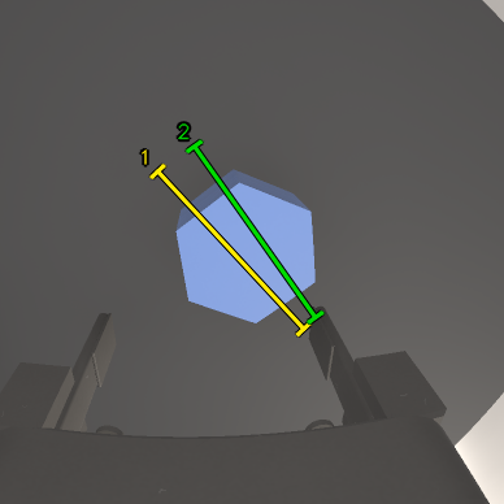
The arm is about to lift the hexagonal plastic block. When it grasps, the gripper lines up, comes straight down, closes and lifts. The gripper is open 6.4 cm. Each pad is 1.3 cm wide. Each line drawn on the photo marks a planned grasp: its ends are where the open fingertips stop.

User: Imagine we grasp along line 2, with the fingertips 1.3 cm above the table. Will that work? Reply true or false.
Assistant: true
